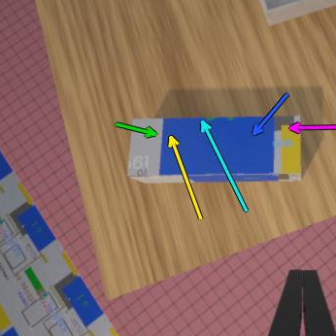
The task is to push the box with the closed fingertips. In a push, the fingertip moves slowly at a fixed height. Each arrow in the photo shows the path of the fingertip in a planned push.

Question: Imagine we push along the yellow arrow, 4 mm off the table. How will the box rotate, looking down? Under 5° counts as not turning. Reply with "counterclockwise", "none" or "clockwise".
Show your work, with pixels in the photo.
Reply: The push goes from (200, 218) to (171, 137).
In the photo, it goes mostly up.
The center of mass is at (219, 150).
The push's line passes left of the center of mass.
Pushing up, left of the center of mass, turns it clockwise.
Answer: clockwise
